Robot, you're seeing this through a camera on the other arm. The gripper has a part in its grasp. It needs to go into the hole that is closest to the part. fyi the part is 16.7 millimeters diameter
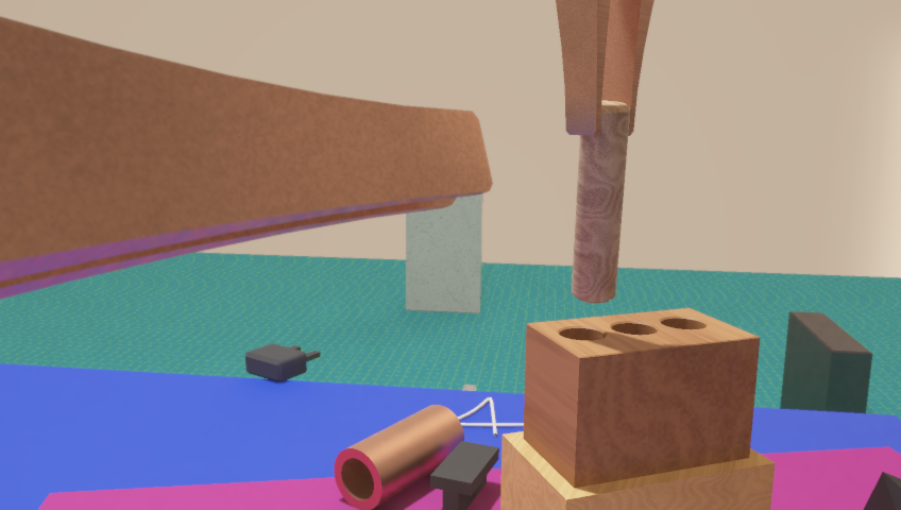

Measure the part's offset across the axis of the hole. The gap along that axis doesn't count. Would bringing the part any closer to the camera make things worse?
Yes
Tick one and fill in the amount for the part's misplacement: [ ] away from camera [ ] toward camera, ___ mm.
Toward camera, 2.7 mm
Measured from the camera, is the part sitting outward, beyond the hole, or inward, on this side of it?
Inward
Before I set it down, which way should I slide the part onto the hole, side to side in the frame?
Left
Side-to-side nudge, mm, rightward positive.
-3.6 mm
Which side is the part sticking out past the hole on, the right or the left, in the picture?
right
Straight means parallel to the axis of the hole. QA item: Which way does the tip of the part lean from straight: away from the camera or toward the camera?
The tip leans 11° away from the camera.
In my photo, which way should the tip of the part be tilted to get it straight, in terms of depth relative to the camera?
Toward the camera
